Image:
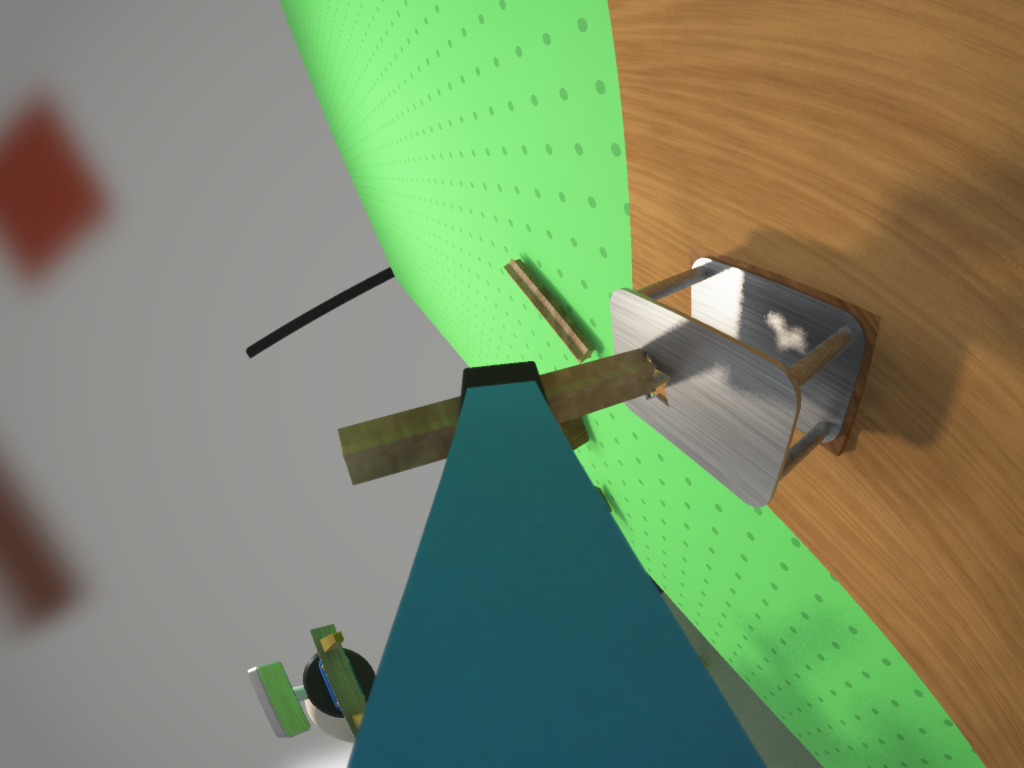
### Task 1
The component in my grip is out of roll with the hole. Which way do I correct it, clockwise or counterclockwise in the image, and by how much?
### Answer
Clockwise, by 6°.
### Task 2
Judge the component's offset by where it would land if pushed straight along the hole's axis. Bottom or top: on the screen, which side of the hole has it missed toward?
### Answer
top
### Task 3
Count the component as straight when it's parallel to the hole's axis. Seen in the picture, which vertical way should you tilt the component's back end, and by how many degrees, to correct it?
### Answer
Down, 8°
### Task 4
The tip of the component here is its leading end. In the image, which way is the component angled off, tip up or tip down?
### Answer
Tip down
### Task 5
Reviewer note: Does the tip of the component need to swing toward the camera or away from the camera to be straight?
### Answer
The tip needs to swing 6° toward the camera.
